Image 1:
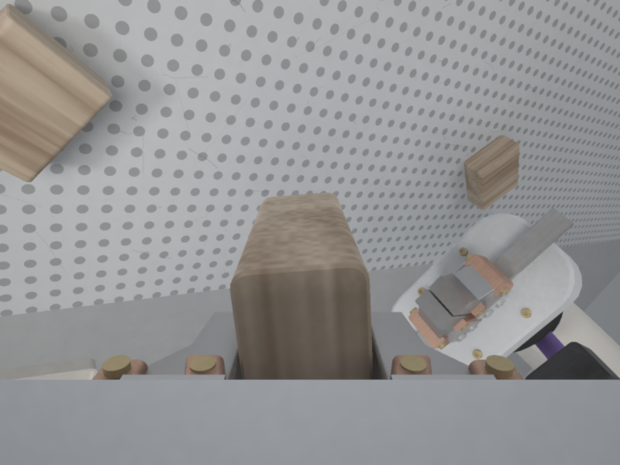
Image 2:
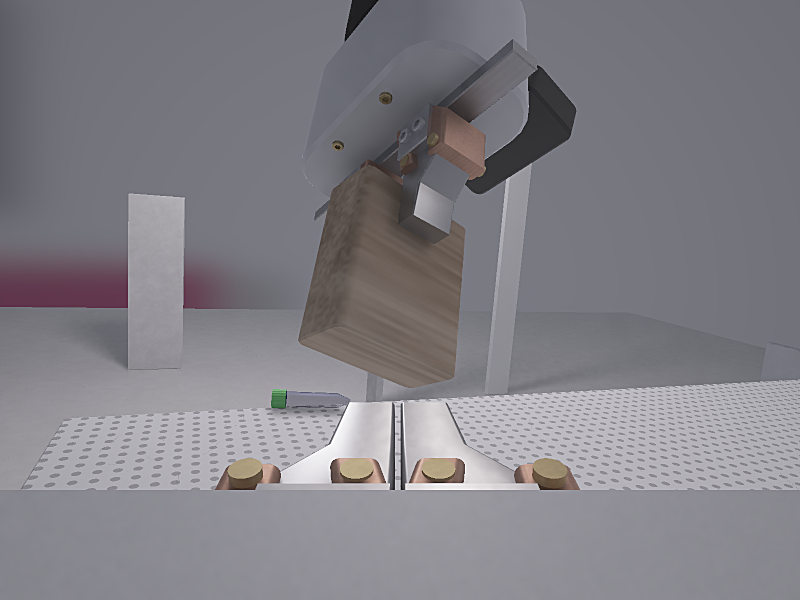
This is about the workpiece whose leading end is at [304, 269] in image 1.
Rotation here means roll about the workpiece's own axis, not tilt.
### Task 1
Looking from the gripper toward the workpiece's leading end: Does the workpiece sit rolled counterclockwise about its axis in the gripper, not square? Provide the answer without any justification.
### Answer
yes
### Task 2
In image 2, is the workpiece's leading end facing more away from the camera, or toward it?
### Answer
toward
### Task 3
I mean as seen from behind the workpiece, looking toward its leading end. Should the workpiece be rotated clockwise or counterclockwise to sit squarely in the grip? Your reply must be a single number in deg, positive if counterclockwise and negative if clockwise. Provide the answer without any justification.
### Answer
-4
